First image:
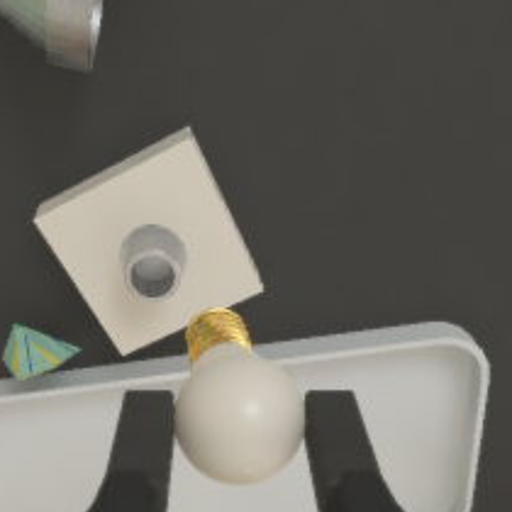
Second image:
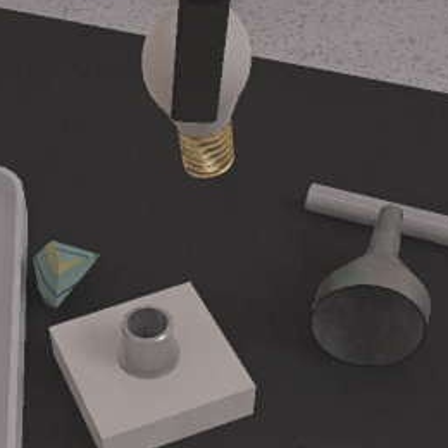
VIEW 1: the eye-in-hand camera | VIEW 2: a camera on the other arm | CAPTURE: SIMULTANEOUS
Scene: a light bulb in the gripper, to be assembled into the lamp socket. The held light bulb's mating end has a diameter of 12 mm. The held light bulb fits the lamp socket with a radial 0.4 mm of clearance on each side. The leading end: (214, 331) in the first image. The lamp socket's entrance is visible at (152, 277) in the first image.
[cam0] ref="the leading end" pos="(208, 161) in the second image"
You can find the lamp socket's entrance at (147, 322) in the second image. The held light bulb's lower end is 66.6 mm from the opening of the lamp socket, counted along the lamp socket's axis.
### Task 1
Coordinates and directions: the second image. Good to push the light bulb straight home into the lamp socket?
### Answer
No. Swing the light bulb's back end 7 degrees to the right and 5 degrees further from the camera, pivoting on its leading end. Move the light bulb 16.8 mm to the left and 14.9 mm further from the camera. Then push it straight in.
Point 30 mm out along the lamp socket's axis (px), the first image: (151, 326)
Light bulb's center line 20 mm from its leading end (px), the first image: (233, 397)
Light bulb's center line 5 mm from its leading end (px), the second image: (206, 143)
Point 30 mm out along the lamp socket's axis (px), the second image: (143, 245)
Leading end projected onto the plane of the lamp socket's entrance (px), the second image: (203, 357)
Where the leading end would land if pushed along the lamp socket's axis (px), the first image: (200, 215)

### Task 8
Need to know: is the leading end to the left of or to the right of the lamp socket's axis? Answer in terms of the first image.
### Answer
Right

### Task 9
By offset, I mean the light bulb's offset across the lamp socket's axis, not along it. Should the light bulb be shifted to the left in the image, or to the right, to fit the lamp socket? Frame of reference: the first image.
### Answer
It should be shifted to the left.
